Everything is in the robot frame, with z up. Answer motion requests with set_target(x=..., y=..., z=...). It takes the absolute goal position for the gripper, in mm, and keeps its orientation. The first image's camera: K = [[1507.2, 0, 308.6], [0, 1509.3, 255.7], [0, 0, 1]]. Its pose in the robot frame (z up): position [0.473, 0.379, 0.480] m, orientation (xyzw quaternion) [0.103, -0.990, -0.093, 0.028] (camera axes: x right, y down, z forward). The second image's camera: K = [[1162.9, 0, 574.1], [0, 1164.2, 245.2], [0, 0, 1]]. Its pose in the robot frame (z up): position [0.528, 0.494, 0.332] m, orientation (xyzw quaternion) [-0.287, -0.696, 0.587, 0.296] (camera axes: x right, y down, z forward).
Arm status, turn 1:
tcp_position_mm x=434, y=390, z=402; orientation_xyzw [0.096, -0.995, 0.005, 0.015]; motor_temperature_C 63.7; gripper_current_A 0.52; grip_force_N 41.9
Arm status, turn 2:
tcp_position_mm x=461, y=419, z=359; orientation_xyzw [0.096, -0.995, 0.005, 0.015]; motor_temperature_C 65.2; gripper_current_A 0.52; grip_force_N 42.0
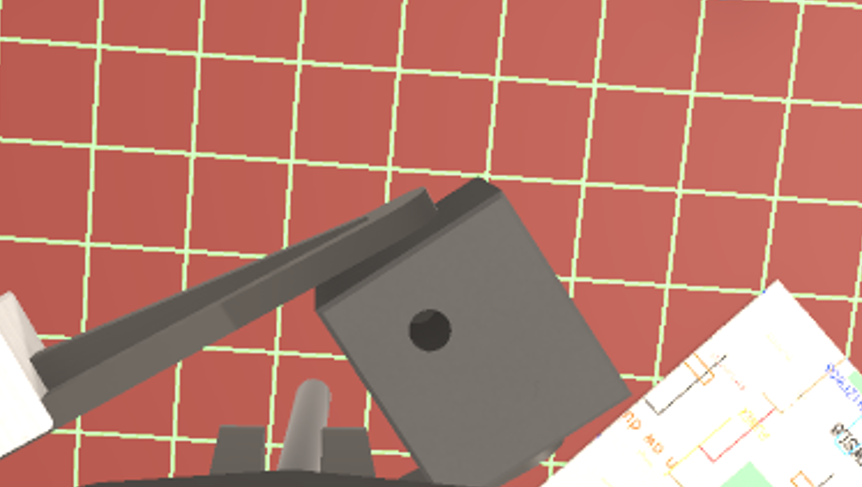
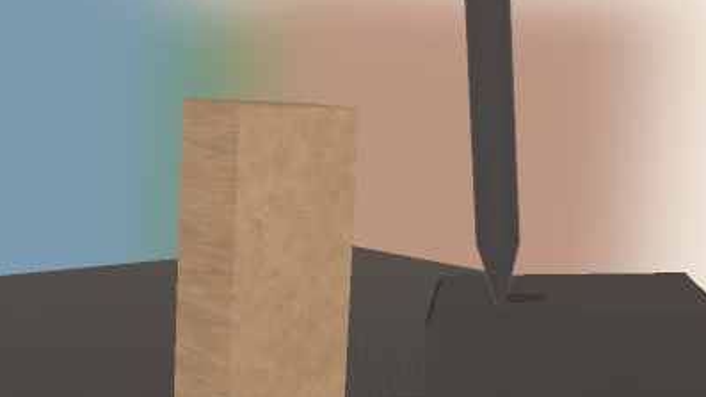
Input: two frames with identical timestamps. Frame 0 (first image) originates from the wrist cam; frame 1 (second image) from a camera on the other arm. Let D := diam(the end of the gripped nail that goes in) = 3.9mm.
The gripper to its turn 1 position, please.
set_target(x=434, y=390, z=402)
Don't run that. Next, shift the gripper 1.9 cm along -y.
set_target(x=461, y=400, z=359)
